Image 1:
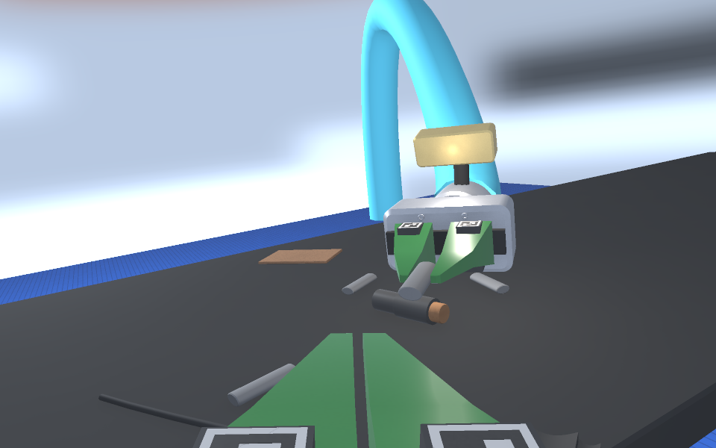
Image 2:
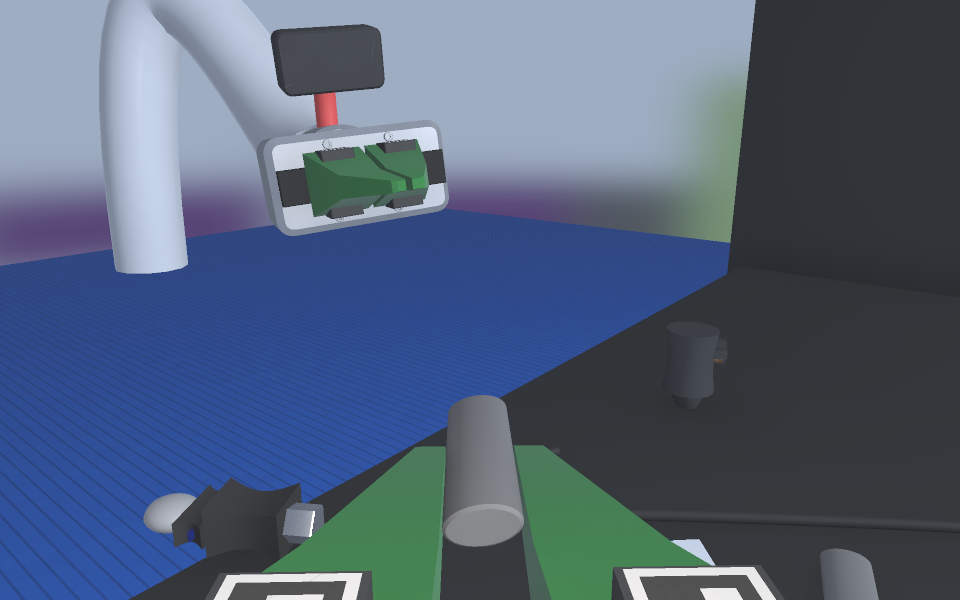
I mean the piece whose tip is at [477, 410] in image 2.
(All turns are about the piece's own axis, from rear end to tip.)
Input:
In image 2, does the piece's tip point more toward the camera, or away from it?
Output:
Away

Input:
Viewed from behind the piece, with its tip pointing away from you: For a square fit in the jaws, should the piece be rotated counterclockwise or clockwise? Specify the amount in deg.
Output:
9° clockwise
